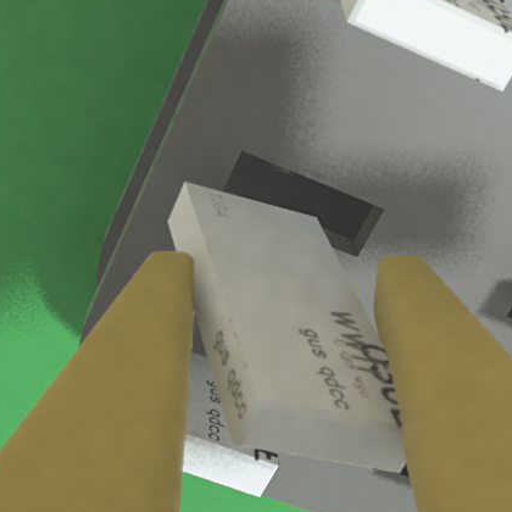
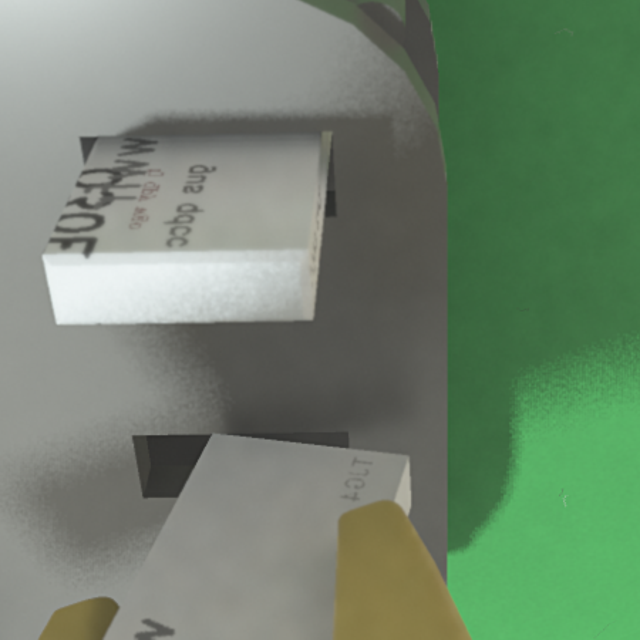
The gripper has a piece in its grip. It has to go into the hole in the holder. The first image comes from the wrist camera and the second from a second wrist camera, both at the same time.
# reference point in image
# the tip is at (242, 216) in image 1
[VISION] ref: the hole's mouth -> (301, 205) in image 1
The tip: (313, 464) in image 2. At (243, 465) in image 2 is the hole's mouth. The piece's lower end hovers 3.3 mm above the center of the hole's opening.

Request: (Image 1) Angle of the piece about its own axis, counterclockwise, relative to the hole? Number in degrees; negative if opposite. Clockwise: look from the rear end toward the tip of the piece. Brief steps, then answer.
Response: Across its tip, its midline runs from (179, 200) to (301, 232)
Matched to the hole, that would run from (180, 199) to (301, 233)
So it's rolled about 1° counterclockwise
Answer: +1
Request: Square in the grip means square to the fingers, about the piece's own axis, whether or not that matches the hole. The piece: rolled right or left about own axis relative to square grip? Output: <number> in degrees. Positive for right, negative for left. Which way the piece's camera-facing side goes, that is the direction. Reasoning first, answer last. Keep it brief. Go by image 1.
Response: Across its tip, its midline runs from (179, 200) to (301, 232)
Square in the fingers, that would run from (175, 223) to (307, 210)
So it's rolled about 22° right
Answer: +22
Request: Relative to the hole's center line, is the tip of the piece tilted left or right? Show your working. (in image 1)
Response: Tip at (242, 216)
30 mm back along its center line: (307, 378)
If it were straight, that would be at (243, 363)
The difference has a component of 63.7 px right
At about 10.61 px/mm, that's 63.7 / 10.61 = 6.0 mm
Its rear end leans asin(6.0 / 30) = 12° that way, so its tip points left
Answer: Left
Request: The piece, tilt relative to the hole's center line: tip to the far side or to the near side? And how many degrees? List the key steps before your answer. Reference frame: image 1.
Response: Tip at (242, 216)
30 mm back along its center line: (307, 378)
If it were straight, that would be at (243, 363)
The difference has a component of 23.2 px to the far side
At about 8.67 px/mm, that's 23.2 / 8.67 = 2.7 mm
Its rear end leans asin(2.7 / 30) = 5° that way, so its tip points to the near side
Answer: 5° to the near side
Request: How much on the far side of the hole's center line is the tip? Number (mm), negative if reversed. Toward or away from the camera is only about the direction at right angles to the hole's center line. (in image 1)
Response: -0.6
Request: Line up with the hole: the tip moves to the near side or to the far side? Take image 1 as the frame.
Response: Far side
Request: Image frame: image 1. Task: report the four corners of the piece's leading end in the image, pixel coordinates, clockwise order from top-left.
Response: (186, 184), (309, 217), (294, 247), (173, 216)
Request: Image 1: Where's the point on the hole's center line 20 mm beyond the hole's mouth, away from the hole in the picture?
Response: (311, 291)
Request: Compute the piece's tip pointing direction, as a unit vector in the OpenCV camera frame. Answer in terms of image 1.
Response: [-0.21, -0.54, 0.81]
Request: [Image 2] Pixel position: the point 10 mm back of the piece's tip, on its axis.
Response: (279, 548)
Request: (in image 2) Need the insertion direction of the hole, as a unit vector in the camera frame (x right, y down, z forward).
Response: [0.00, -0.53, 0.85]
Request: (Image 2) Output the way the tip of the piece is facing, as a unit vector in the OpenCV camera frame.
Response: [0.22, -0.54, 0.81]
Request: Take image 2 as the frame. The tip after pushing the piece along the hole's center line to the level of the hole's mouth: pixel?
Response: (315, 440)
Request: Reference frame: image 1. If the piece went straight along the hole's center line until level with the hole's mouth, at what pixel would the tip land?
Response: (242, 204)
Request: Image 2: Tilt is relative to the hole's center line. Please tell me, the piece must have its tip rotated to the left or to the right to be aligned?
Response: To the left.
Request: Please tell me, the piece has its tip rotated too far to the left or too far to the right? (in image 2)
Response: Too far to the right.
